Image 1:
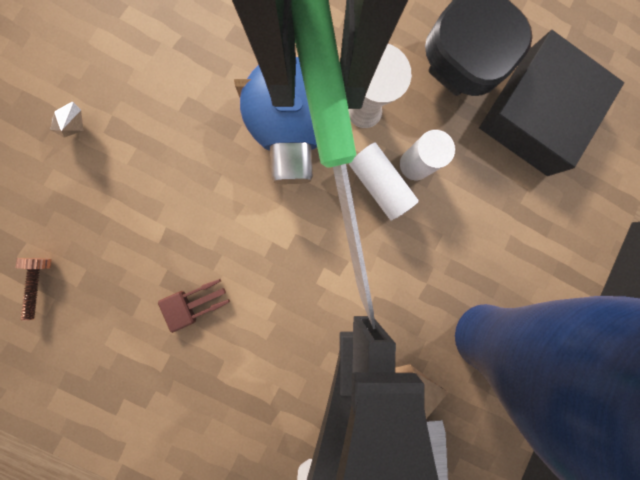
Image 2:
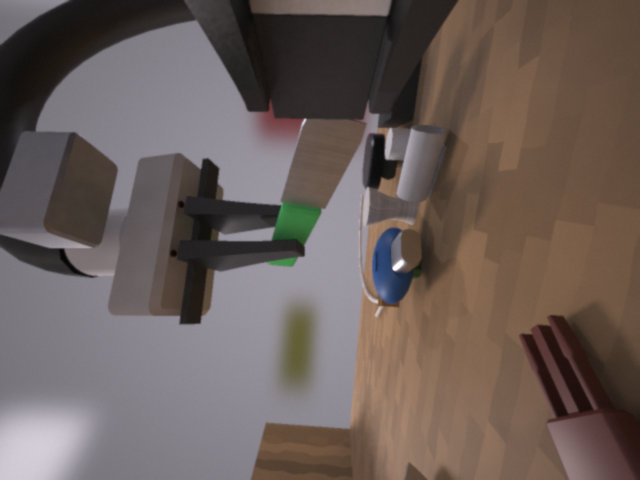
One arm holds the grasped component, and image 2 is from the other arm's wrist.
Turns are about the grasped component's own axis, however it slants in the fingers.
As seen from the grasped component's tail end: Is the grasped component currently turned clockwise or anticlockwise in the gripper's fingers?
Anticlockwise
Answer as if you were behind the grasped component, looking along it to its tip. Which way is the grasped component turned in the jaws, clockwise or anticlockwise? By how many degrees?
2 degrees anticlockwise
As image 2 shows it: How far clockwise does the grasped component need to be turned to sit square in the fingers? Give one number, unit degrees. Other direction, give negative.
-2
